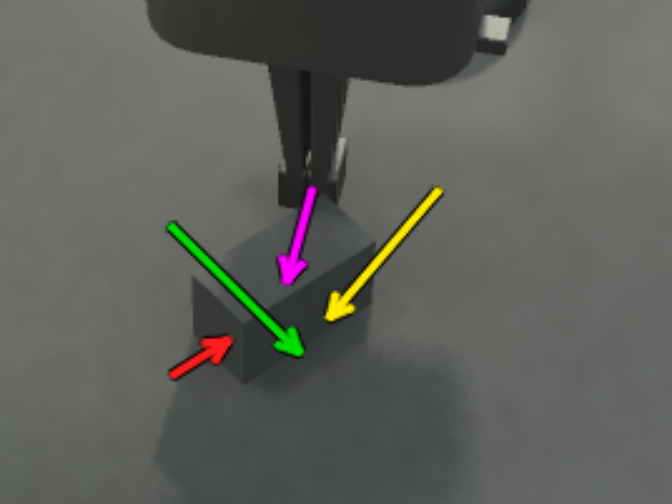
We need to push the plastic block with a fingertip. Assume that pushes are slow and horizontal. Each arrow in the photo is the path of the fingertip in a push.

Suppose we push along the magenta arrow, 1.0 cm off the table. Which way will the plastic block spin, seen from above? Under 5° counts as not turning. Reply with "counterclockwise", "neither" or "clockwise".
clockwise
